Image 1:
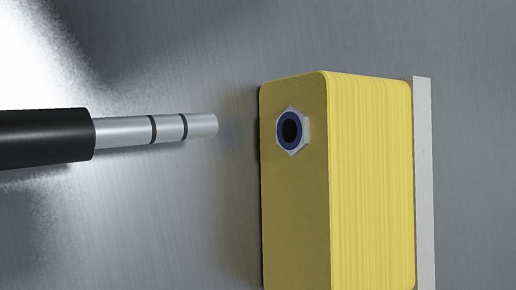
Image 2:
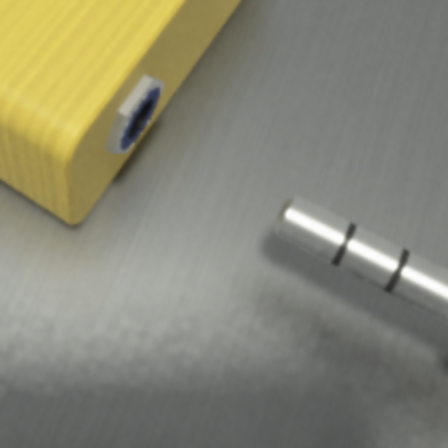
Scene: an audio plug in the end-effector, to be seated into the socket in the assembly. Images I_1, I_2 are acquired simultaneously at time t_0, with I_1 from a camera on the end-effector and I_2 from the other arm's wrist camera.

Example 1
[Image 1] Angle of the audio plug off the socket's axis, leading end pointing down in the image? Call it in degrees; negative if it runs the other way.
-4.0
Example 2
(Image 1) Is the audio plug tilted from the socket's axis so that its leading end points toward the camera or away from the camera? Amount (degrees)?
Away, 1.5 degrees
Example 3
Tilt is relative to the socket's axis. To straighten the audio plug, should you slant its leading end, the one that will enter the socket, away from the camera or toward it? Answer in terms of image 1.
toward
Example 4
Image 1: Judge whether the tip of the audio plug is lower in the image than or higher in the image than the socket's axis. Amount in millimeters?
Higher, 1.6 mm
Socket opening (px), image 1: x=289, y=130
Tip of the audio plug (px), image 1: x=214, y=124
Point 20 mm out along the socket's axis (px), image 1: x=229, y=131
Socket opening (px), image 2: x=140, y=118
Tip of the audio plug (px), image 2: x=280, y=212
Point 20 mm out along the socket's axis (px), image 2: x=258, y=188
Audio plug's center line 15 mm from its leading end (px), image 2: x=381, y=263
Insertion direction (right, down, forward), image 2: [-0.82, -0.48, 0.30]
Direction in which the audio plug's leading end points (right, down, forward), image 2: [-0.86, -0.41, 0.29]
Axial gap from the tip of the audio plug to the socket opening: 24.4 mm
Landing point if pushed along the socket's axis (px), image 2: x=135, y=126
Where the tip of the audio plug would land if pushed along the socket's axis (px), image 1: x=289, y=125
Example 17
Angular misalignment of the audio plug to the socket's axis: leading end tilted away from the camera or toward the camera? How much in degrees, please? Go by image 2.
Toward, 0.4 degrees
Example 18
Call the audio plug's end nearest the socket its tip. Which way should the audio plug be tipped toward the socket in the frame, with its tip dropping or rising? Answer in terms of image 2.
rising
